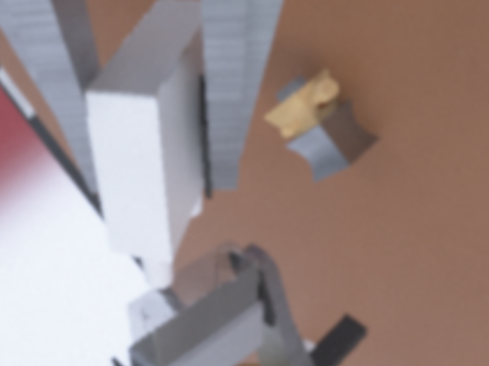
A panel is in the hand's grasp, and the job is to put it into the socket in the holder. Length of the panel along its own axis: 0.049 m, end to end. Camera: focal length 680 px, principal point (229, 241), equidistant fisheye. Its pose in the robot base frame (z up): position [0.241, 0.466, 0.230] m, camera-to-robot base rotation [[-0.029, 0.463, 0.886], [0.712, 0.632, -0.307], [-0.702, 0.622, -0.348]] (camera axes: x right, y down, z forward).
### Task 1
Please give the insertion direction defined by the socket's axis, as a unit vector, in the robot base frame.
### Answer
[0.93, 0.28, 0.23]

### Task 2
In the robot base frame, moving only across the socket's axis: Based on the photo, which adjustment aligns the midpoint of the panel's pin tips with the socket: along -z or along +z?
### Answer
-z
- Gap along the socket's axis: 14 mm

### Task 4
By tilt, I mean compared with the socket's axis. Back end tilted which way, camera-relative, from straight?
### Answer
Toward the camera.

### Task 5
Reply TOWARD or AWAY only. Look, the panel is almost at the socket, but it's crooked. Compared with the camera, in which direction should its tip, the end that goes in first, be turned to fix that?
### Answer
TOWARD
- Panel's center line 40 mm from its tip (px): (161, 82)
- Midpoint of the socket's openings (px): (194, 281)
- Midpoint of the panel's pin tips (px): (174, 243)
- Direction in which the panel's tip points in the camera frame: [0.01, 0.72, 0.69]
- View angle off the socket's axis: 45°

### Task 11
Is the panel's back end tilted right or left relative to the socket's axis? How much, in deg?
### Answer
0°

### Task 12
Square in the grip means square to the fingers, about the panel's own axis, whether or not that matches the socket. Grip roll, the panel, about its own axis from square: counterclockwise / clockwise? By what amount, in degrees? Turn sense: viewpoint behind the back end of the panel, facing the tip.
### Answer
Clockwise, 14°

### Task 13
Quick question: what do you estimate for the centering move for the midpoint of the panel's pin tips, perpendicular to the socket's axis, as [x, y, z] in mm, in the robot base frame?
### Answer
[0.6, 1.2, -3.9]

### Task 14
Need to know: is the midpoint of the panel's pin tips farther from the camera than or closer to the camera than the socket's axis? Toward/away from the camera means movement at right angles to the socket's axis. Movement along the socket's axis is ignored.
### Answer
Closer
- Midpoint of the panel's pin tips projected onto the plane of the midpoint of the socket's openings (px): (178, 287)

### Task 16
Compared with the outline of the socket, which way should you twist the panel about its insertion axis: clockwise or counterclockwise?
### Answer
Twist it clockwise.

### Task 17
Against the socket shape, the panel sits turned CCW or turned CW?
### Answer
CCW
